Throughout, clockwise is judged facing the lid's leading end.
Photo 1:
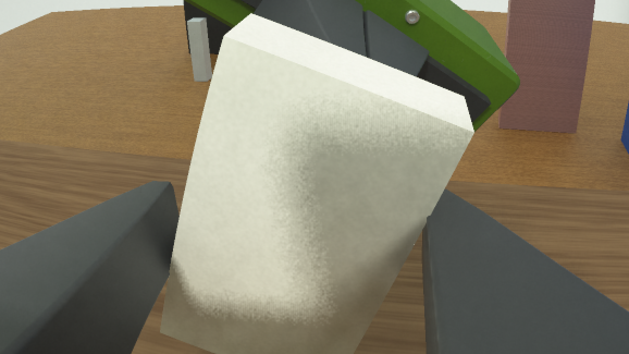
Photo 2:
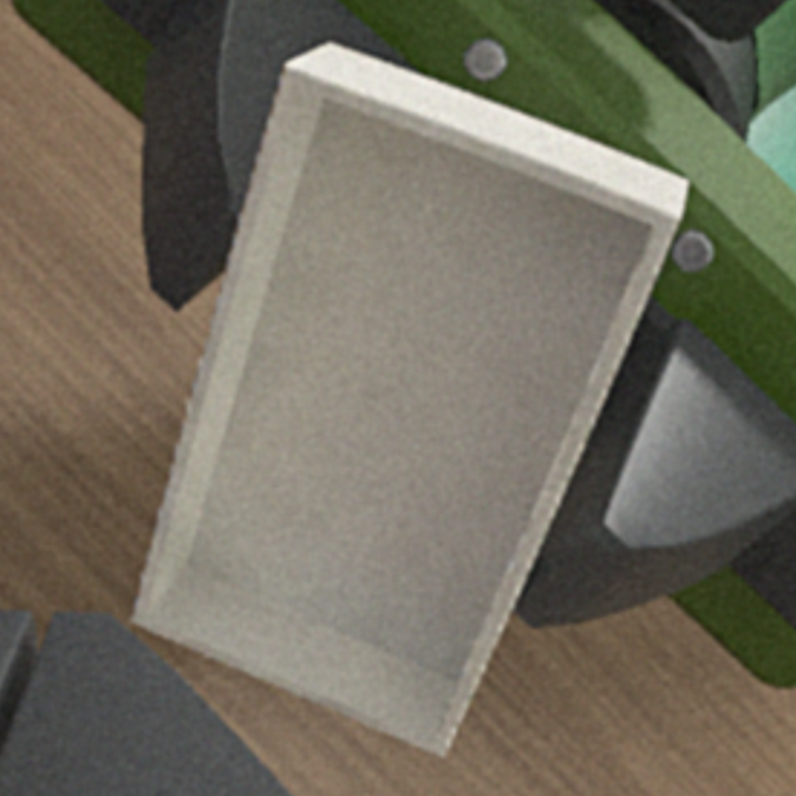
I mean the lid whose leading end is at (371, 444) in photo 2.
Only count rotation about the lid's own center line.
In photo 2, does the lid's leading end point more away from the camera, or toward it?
Toward
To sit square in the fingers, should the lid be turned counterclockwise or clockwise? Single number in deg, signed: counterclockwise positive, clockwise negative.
-22
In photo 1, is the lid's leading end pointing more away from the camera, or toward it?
Away
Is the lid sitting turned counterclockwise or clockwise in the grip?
Counterclockwise
